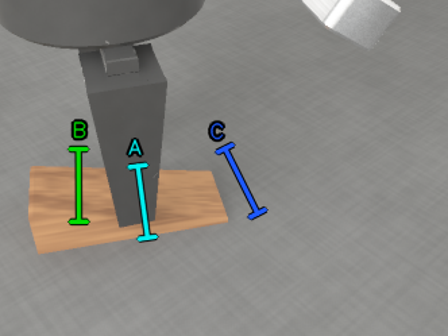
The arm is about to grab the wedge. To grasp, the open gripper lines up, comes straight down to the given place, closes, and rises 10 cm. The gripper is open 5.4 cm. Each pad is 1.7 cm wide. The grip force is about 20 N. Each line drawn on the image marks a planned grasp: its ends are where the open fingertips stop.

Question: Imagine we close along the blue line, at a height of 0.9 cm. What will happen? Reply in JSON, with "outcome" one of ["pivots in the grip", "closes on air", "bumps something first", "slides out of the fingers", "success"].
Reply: {"outcome": "closes on air"}
